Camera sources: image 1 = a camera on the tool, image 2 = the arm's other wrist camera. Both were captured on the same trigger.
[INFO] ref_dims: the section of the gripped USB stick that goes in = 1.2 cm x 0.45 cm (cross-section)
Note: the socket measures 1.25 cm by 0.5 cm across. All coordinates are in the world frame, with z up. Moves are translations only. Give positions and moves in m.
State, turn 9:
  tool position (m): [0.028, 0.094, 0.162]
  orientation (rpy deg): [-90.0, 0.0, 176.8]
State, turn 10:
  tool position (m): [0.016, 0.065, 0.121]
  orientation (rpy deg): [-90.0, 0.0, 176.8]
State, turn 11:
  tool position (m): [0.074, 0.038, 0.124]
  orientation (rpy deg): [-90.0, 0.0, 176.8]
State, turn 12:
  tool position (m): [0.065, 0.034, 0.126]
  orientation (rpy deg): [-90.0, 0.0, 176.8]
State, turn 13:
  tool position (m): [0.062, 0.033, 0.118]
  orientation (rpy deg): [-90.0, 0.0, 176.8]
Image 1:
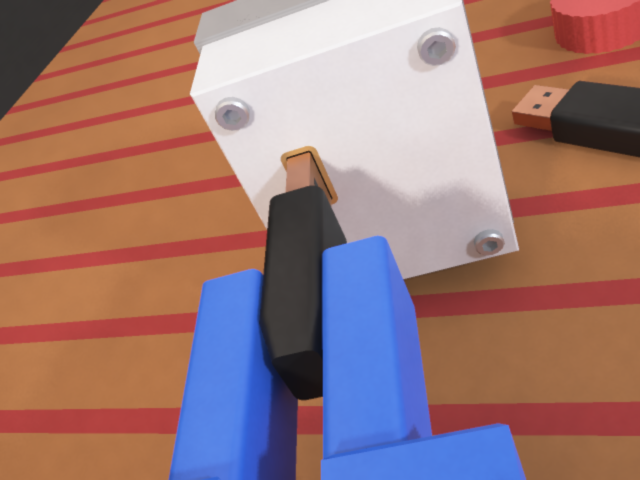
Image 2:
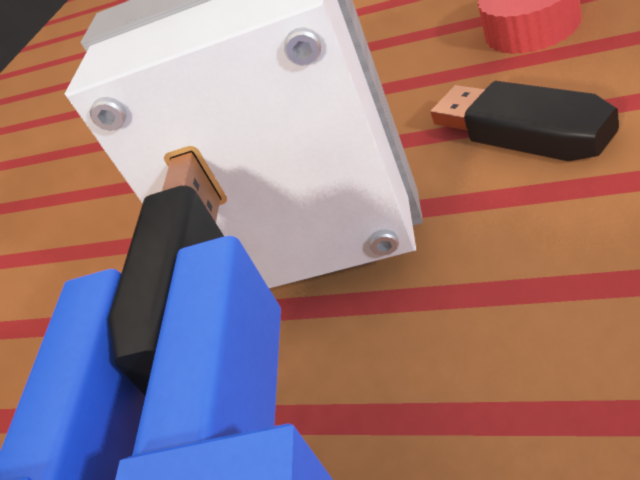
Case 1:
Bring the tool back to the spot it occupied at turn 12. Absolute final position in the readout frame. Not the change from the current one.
[0.065, 0.034, 0.126]

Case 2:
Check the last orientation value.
[-90.0, 0.0, 176.8]
